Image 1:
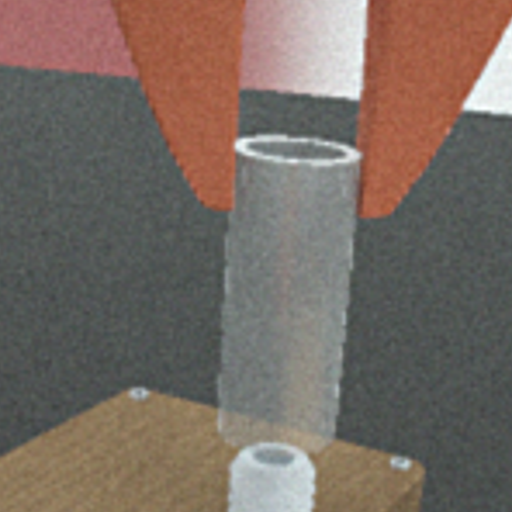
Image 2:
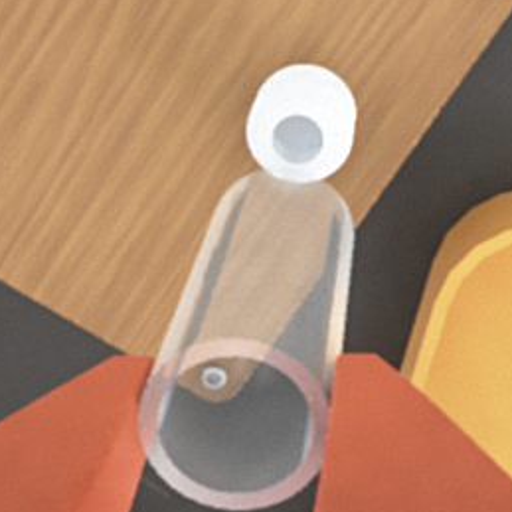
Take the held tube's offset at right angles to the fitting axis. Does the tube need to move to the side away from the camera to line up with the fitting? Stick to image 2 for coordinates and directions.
No
